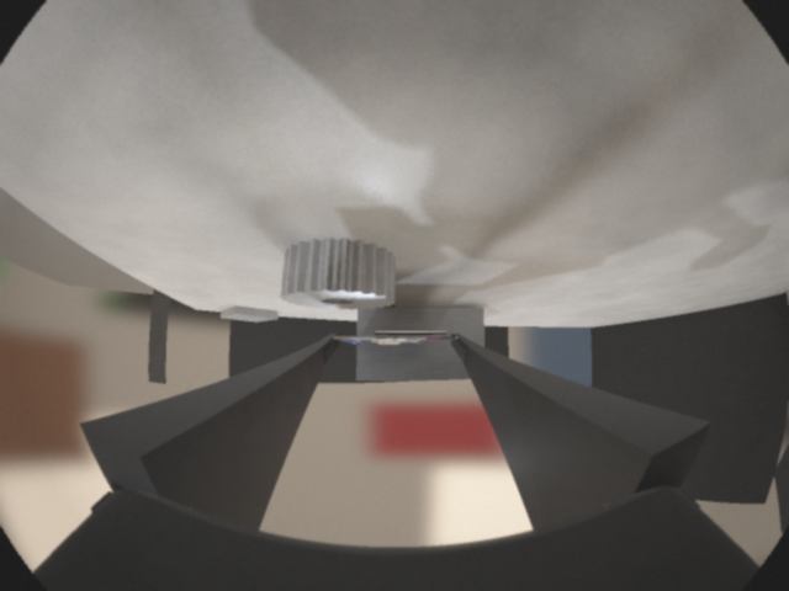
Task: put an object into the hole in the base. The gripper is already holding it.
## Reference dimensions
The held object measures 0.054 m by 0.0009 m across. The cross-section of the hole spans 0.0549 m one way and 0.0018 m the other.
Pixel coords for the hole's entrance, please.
x=411, y=333
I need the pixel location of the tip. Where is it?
x=391, y=343
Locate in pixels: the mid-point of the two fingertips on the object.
x=395, y=339
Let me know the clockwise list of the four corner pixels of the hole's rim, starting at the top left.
x=375, y=332, x=446, y=332, x=446, y=334, x=375, y=334
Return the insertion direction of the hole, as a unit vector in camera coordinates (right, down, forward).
[-0.01, 0.18, 0.98]
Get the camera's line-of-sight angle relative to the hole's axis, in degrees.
5.1°
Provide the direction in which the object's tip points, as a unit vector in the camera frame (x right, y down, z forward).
[-0.04, 0.20, 0.98]
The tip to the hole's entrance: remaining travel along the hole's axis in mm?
Hard to tell from nearly end-on: probably 0 to 15 mm. A look from the side would help.
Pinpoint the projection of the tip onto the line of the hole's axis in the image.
x=412, y=332
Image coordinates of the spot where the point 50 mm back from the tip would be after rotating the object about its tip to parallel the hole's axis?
x=391, y=342
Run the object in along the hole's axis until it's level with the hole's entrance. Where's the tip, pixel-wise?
x=391, y=343
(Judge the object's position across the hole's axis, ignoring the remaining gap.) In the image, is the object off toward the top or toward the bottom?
Bottom
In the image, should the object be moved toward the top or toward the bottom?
Top
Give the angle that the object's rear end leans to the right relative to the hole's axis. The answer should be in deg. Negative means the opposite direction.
1.4
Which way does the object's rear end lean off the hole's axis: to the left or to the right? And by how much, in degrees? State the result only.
right, 1.4°
